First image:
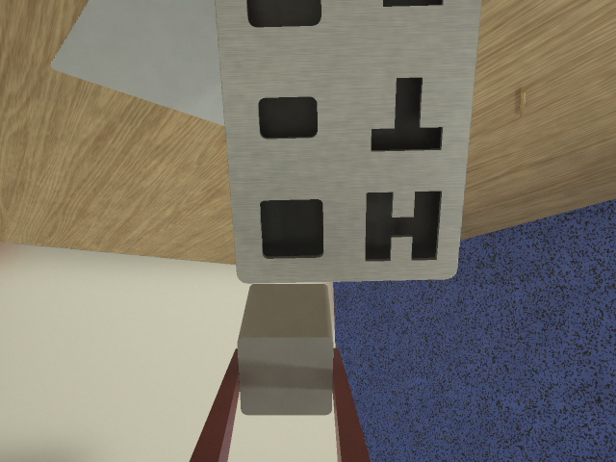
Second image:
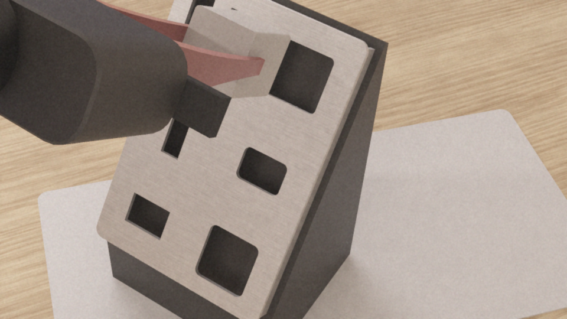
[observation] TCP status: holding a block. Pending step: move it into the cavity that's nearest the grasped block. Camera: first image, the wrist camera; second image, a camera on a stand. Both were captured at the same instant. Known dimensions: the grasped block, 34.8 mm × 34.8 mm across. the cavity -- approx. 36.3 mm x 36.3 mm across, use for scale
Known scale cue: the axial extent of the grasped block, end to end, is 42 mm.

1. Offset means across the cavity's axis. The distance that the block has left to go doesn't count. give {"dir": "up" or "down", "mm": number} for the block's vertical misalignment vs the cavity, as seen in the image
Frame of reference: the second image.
{"dir": "up", "mm": 12.5}

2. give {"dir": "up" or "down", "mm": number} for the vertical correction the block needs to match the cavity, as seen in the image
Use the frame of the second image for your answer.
{"dir": "down", "mm": 12.5}

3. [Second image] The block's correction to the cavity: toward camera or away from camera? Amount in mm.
Away from camera, 5.0 mm.

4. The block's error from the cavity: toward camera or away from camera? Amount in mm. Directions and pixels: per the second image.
Toward camera, 5.0 mm.
